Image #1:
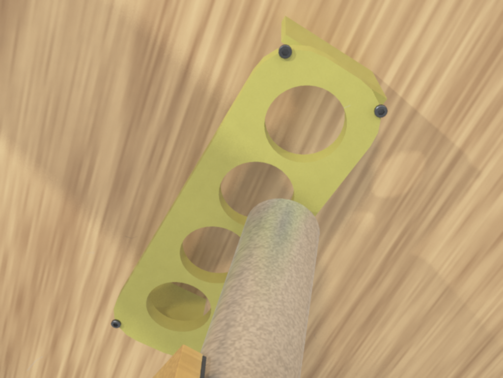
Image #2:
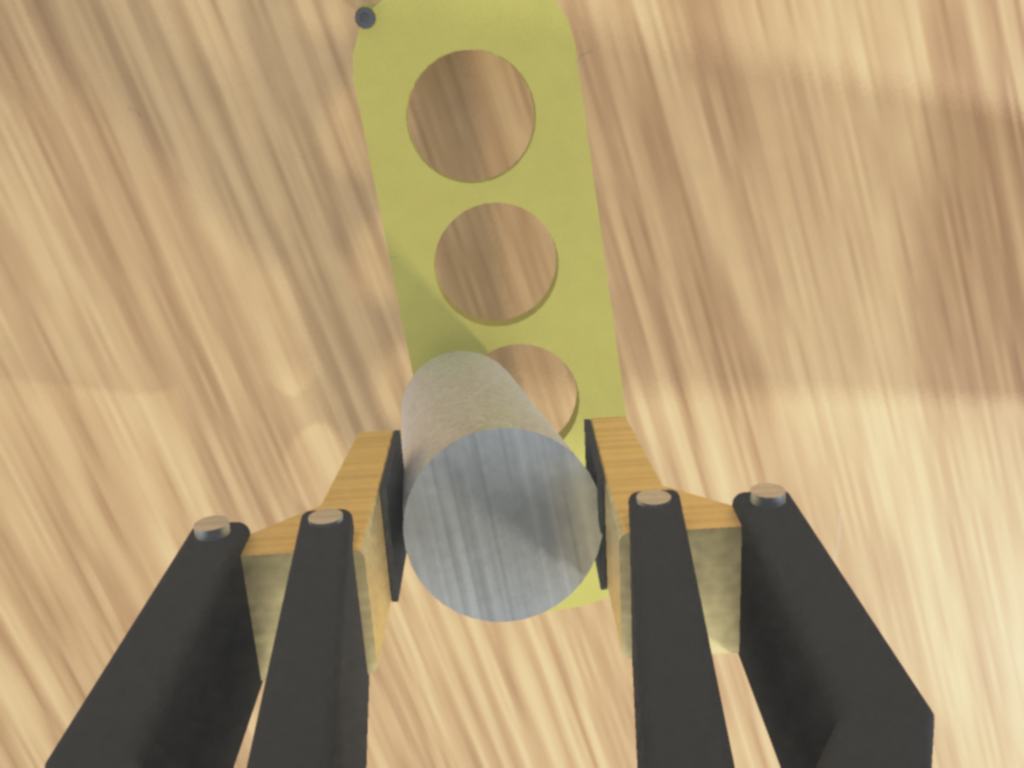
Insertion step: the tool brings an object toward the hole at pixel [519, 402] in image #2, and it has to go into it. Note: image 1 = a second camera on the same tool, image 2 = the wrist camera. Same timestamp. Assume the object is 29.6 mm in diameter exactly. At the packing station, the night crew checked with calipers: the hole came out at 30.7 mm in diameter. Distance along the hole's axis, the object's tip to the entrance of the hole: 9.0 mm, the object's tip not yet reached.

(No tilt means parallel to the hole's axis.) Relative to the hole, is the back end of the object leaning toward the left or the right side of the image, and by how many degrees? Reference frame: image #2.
Toward the right side, 4 degrees

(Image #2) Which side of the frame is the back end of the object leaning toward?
Right

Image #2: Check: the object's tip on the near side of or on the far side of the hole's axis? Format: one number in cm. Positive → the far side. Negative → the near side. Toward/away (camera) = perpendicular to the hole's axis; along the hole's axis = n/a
-0.2

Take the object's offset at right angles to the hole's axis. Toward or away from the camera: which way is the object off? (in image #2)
Toward the camera

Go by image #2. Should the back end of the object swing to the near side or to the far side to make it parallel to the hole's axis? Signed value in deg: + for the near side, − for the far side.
-8

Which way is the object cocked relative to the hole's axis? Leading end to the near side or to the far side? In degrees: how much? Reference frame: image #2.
Far side, 8 deg
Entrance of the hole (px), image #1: [256, 195]
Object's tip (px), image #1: [282, 229]
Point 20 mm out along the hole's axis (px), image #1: [253, 222]
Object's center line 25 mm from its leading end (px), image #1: [272, 271]
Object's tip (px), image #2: [461, 410]
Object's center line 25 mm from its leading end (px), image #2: [468, 429]
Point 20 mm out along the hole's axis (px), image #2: [523, 426]
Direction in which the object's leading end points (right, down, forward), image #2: [-0.11, -0.15, 0.98]
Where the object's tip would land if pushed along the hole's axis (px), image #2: [462, 400]
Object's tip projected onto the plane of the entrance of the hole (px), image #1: [282, 217]
